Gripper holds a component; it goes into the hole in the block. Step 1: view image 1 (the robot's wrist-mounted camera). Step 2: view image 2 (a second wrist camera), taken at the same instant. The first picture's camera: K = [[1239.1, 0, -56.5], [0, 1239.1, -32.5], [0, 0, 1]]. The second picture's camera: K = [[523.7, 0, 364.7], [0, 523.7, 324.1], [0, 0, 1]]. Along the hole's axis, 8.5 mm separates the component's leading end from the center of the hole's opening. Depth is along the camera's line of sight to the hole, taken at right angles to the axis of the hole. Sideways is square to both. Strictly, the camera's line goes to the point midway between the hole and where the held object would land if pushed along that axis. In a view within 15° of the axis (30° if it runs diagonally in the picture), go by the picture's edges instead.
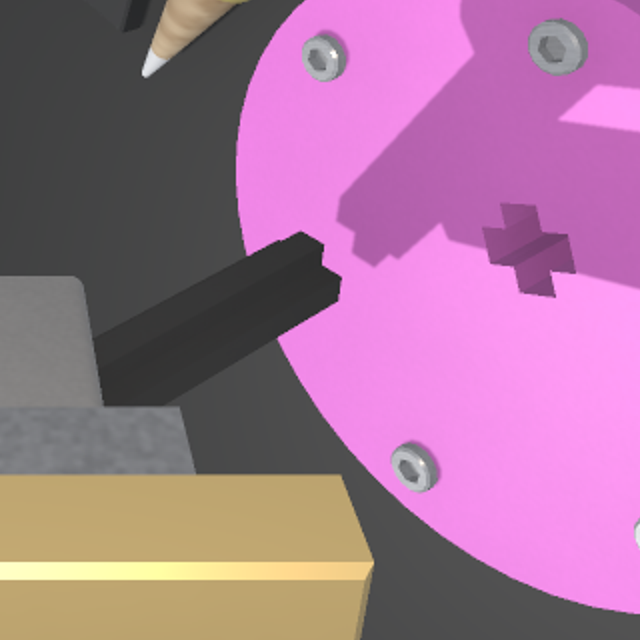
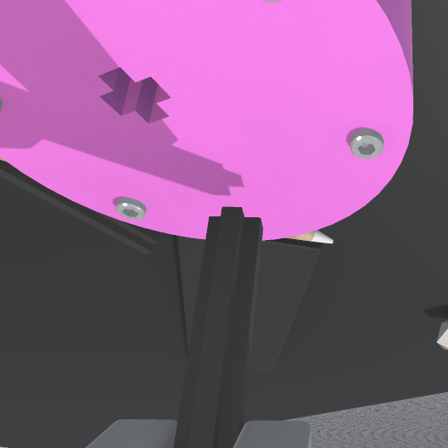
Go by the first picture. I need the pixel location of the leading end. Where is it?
(308, 269)
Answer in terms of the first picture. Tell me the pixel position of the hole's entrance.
(527, 249)
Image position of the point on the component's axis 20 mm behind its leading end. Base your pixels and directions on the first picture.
(201, 329)
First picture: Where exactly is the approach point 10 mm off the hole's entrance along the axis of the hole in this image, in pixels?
(475, 278)
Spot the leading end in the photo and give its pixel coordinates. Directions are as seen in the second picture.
(236, 222)
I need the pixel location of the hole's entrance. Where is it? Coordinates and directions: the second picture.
(135, 97)
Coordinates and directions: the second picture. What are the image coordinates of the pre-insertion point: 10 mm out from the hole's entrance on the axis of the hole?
(123, 145)
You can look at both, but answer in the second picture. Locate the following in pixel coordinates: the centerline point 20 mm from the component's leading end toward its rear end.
(225, 312)
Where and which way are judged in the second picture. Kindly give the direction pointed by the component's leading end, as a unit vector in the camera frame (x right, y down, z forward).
[0.00, -0.91, 0.42]
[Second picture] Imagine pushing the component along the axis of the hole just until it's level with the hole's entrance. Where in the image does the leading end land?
(241, 187)
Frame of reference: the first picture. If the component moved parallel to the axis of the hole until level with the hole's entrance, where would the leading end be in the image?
(351, 248)
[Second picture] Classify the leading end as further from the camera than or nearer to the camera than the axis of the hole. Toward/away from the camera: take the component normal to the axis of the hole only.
further
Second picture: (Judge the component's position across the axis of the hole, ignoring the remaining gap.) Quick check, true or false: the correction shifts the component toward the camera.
True
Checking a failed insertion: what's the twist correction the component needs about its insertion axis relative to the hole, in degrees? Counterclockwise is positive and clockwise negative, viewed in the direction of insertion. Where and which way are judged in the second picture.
25°
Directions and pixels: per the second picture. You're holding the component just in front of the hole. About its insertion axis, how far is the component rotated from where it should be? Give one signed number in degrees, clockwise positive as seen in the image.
+25°
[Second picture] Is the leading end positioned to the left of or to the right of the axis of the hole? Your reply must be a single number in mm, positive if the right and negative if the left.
20
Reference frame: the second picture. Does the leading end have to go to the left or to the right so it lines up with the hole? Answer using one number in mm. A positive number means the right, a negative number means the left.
-20
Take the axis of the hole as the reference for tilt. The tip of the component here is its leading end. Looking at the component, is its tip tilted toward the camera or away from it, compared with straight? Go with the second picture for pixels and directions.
away
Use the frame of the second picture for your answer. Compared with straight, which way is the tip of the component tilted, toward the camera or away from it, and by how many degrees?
Away from the camera, 3°
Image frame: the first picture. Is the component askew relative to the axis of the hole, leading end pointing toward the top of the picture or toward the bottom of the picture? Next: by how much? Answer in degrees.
3 degrees up
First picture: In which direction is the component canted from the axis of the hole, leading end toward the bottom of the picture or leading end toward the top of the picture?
up
